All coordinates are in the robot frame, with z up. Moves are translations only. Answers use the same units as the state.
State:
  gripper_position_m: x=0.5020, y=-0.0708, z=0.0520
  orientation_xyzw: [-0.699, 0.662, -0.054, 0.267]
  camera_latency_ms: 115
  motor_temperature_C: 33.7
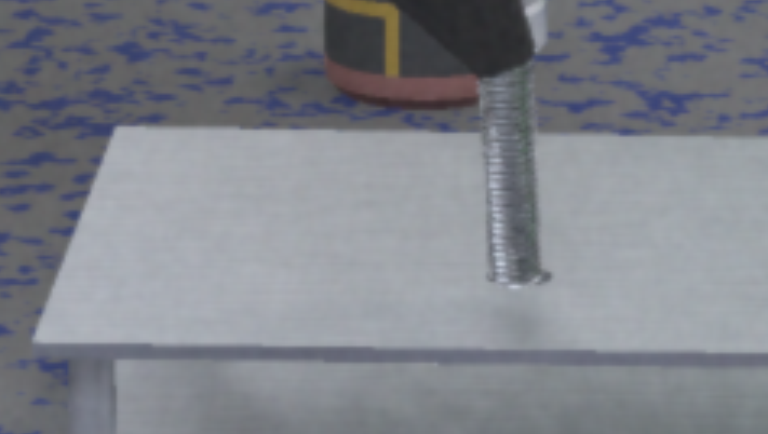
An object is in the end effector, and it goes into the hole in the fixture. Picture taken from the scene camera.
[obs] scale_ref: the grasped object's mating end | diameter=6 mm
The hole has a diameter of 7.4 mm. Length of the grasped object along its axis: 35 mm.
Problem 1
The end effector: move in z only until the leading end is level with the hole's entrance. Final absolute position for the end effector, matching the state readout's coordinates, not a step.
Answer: x=0.5020, y=-0.0708, z=0.0497
